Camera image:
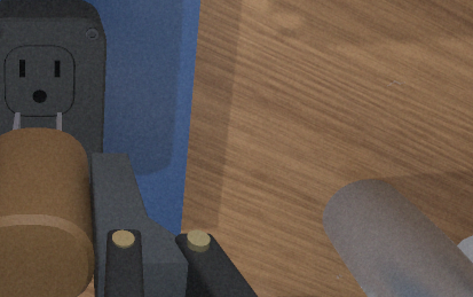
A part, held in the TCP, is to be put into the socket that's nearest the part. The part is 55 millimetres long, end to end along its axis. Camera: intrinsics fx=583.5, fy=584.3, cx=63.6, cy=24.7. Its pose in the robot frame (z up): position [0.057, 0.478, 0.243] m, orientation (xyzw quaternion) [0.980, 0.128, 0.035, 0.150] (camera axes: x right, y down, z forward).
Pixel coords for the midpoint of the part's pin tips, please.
(39, 135)
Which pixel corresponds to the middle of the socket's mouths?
(39, 81)
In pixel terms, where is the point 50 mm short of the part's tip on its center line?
(30, 251)
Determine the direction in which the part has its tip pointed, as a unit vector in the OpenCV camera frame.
[0.00, -0.36, 0.93]
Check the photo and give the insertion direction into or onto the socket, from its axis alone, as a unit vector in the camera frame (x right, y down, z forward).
[-0.03, -0.30, 0.95]
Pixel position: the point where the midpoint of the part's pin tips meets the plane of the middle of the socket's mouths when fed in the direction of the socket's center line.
(40, 88)
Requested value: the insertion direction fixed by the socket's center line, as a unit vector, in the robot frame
[0.00, 0.00, -1.00]
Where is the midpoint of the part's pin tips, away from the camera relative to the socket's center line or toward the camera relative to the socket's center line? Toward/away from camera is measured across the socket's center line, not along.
Away
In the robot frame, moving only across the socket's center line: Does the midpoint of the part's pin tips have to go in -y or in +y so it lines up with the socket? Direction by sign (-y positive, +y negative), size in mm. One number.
-2
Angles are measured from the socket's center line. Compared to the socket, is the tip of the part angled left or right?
Right.
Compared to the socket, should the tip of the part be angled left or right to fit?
Left.
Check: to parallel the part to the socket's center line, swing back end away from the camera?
No
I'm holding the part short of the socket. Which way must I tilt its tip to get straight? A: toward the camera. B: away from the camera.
B
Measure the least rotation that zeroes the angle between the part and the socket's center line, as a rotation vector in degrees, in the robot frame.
[-4, 1, 0]
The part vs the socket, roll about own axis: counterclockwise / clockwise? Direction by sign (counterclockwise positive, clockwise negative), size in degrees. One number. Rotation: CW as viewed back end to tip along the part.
1
